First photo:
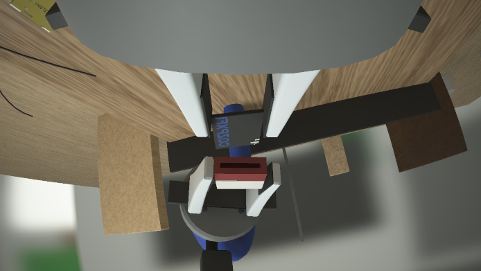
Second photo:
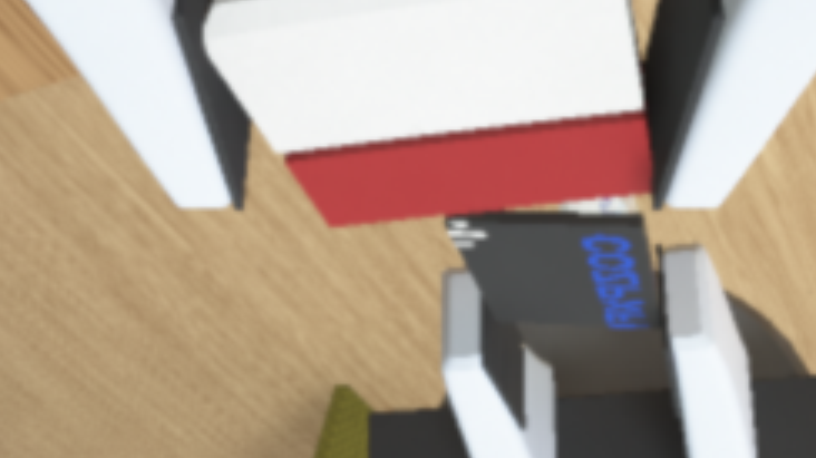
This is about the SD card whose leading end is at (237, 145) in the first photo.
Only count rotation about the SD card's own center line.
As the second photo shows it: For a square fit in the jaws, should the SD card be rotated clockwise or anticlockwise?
Anticlockwise
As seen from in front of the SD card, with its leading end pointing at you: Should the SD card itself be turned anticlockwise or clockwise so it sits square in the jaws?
Anticlockwise
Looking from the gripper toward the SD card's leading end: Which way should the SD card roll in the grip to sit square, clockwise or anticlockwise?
Clockwise
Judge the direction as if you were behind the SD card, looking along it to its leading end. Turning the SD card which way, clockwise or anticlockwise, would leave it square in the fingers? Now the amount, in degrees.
Clockwise, 8.3°
